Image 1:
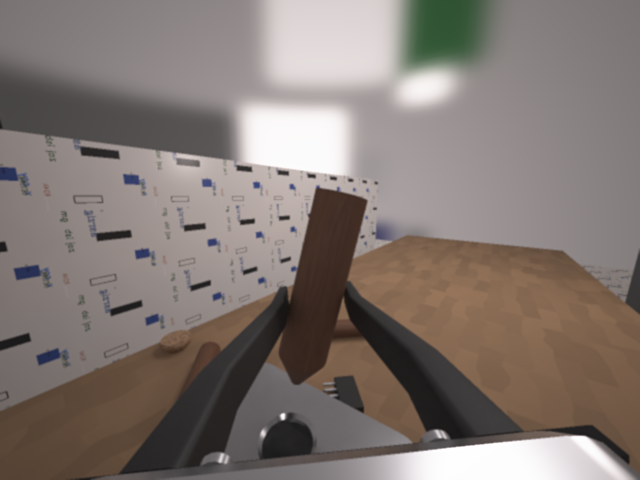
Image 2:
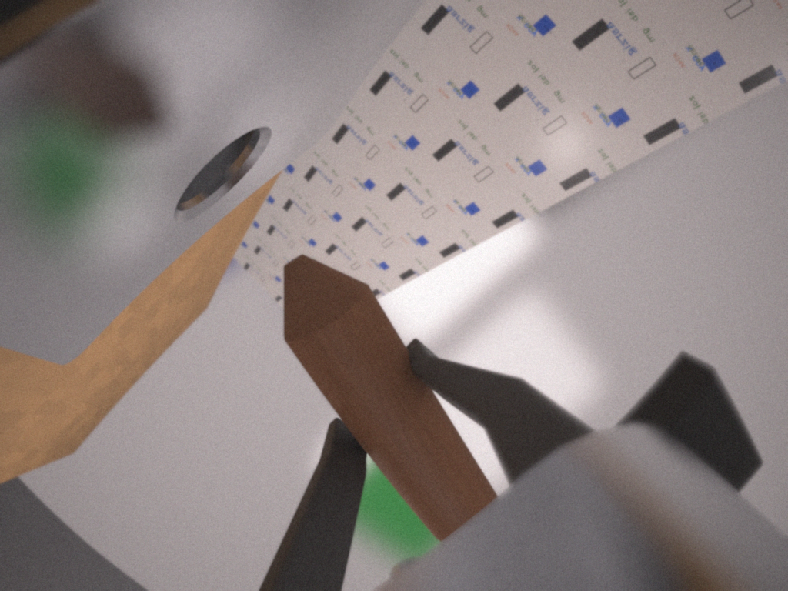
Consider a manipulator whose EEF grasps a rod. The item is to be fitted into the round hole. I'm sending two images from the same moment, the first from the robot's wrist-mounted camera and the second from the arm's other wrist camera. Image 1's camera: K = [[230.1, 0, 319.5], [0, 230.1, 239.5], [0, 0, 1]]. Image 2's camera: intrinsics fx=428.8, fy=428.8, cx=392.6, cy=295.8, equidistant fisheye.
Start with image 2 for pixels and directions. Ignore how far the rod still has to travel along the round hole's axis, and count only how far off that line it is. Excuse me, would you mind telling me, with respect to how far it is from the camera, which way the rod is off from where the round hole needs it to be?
Too far from the camera
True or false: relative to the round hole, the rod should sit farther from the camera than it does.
False
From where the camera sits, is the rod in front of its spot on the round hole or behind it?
behind
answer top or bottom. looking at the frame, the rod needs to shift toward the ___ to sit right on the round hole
top
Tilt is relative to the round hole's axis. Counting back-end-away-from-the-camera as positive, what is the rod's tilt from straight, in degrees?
6.2 degrees
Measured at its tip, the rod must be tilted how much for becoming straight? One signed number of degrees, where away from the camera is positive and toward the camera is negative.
+6.2°
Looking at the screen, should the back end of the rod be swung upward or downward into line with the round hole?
upward
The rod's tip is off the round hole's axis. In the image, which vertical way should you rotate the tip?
Down
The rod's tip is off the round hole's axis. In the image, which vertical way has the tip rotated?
Up
